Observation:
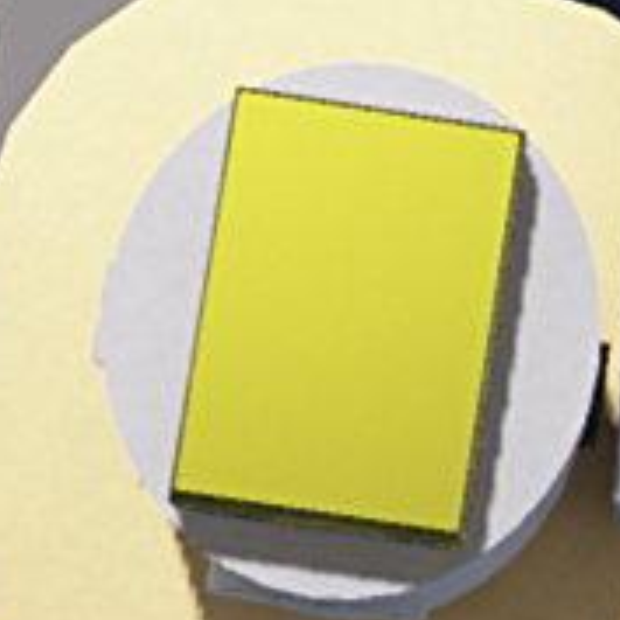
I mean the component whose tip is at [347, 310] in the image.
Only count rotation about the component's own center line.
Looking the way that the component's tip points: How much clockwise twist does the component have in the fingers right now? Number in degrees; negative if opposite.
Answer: -4
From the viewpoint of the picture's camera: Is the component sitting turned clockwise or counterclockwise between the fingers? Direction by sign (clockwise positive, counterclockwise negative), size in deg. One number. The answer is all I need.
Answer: 4
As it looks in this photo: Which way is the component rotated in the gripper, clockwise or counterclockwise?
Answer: clockwise
